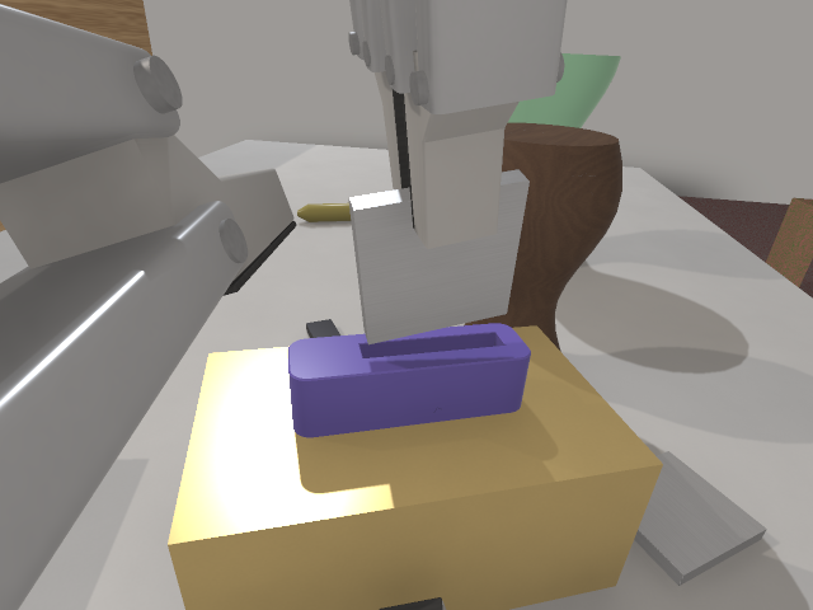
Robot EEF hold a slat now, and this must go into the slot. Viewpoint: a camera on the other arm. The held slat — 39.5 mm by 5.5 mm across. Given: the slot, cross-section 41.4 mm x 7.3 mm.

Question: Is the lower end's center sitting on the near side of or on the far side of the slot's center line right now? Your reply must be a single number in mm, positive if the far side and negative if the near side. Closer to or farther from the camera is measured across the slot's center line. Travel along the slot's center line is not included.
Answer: -1.2
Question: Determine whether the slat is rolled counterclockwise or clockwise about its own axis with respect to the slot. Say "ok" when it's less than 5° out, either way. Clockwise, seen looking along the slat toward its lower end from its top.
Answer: ok
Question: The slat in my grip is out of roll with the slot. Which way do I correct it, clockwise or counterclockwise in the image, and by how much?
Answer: Clockwise, by 3°.
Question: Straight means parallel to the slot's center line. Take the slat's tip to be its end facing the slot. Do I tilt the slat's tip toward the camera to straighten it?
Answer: Yes.
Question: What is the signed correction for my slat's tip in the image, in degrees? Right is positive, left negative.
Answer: -2°
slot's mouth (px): (433, 344)
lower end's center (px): (436, 322)
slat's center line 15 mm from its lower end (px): (437, 281)
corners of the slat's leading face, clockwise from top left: (364, 330), (498, 301), (506, 314), (368, 345)
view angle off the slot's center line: 58°
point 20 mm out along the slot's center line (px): (438, 280)
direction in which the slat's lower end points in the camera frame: [0.02, 0.72, 0.70]
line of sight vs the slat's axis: 44°
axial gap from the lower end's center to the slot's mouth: 7.9 mm
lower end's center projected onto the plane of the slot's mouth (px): (434, 346)
